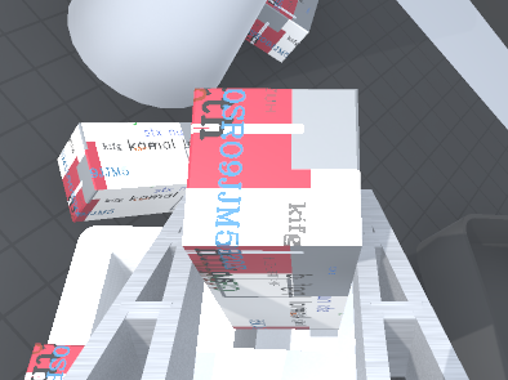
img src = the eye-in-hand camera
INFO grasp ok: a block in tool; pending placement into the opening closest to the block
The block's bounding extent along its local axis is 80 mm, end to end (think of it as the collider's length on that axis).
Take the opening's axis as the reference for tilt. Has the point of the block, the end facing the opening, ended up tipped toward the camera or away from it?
Away from it
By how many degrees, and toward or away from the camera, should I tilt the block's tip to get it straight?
13 degrees, toward the camera.
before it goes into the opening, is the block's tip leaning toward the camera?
no
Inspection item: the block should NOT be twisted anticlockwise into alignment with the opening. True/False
True
